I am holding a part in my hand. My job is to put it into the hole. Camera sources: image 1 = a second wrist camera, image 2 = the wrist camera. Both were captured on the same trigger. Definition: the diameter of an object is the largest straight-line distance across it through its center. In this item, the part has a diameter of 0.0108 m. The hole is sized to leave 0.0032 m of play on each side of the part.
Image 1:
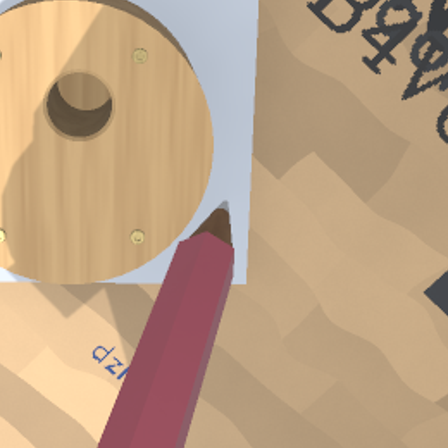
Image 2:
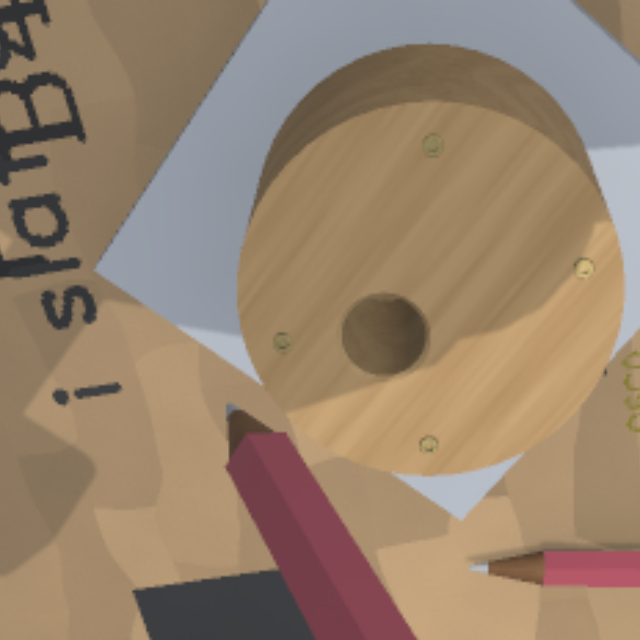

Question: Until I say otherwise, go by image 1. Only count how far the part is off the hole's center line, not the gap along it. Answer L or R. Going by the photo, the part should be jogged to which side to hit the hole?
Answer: L
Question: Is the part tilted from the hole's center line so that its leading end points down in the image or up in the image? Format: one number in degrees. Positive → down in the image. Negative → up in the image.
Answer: -13
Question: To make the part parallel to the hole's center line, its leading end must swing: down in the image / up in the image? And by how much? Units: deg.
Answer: 13° down
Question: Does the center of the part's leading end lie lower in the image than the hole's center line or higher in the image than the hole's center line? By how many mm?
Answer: 5 mm lower
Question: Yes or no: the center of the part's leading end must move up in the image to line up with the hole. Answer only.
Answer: yes
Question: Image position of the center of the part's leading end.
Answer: (225, 202)
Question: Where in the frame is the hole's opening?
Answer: (79, 105)
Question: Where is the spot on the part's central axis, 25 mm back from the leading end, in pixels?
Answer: (200, 275)
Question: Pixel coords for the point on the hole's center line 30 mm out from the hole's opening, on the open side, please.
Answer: (72, 128)
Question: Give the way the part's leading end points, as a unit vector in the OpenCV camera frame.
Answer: [0.28, -0.47, 0.84]
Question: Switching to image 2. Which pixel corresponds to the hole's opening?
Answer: (383, 338)
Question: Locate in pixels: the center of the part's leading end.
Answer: (229, 406)
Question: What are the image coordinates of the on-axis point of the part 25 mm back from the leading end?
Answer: (274, 482)
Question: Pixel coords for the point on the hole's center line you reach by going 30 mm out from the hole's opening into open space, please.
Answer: (382, 406)
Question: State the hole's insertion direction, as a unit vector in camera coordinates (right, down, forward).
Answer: [-0.01, -0.61, 0.79]
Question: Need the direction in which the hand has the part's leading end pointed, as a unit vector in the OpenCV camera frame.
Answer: [-0.34, -0.55, 0.76]
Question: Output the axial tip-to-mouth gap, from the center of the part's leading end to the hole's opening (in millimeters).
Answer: 75
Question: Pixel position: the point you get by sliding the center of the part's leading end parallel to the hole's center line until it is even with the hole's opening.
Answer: (269, 226)
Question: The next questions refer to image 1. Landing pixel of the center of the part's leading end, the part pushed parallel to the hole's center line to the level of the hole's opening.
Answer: (197, 123)
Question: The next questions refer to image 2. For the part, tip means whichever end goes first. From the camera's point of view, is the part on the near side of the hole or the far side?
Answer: The near side.
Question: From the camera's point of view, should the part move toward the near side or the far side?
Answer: Toward the far side.
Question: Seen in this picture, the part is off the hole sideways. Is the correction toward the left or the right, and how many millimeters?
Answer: Toward the right, 25 mm
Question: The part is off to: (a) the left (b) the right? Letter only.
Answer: a
